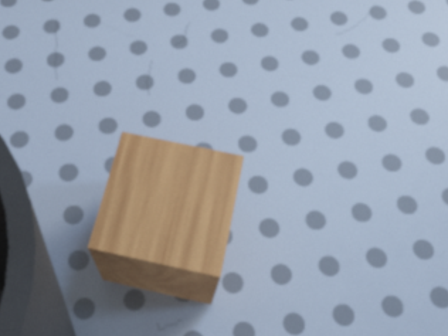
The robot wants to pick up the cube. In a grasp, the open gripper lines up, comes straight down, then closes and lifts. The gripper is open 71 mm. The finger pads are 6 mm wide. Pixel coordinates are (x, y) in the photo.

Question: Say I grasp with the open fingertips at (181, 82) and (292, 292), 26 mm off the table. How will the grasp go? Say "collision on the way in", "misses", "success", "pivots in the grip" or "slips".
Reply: slips
